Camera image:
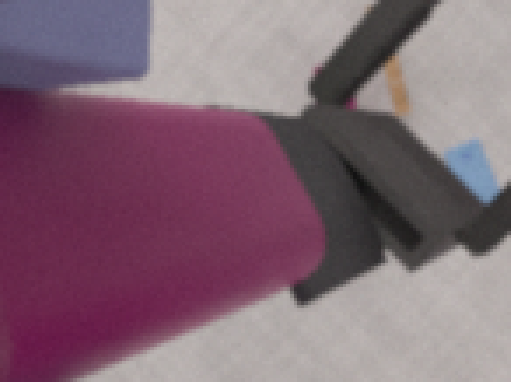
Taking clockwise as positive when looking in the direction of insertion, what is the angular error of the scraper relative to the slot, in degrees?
16°
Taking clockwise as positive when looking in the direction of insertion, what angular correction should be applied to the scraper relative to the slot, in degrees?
-16°
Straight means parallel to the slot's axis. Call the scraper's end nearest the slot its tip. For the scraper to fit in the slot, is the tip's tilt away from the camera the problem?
Yes
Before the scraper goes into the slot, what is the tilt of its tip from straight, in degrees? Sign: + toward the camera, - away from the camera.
-4°
